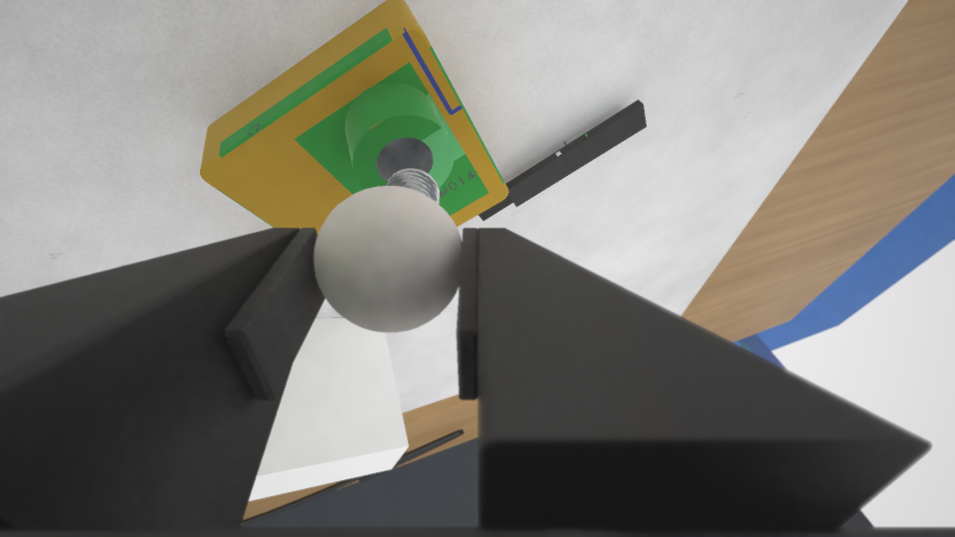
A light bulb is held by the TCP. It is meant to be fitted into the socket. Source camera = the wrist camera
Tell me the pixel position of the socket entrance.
x=405, y=163
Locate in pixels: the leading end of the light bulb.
x=413, y=192
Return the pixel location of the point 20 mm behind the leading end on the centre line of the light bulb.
x=398, y=239
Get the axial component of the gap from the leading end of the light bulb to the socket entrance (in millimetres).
9 mm
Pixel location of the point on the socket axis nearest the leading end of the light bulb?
x=414, y=187
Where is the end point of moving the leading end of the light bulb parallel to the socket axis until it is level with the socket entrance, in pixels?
x=405, y=168
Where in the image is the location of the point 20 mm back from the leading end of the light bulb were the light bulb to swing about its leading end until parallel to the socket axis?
x=436, y=260
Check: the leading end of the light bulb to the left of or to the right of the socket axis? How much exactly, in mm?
left, 1 mm
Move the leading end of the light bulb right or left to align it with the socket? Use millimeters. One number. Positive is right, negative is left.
1
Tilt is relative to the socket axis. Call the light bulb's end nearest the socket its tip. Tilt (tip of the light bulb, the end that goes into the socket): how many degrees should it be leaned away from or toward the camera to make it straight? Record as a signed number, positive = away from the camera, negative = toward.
-20°
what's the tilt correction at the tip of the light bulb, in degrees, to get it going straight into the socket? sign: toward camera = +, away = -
+20°
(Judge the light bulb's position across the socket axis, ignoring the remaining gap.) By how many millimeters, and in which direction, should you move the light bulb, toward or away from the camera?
1 mm toward the camera
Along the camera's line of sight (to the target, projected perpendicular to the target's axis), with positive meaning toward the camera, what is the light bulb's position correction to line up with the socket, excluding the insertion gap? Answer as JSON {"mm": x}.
{"mm": 1}
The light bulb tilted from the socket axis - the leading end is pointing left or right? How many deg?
right, 15 degrees
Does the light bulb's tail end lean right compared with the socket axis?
no
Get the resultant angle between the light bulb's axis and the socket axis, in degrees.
25 degrees
